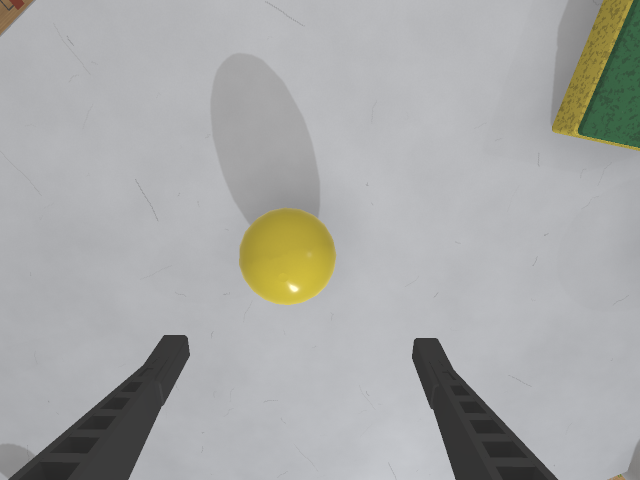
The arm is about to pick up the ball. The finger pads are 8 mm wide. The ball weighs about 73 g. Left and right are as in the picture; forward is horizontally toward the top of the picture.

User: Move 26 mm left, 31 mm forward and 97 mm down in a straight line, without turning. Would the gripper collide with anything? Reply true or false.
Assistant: false
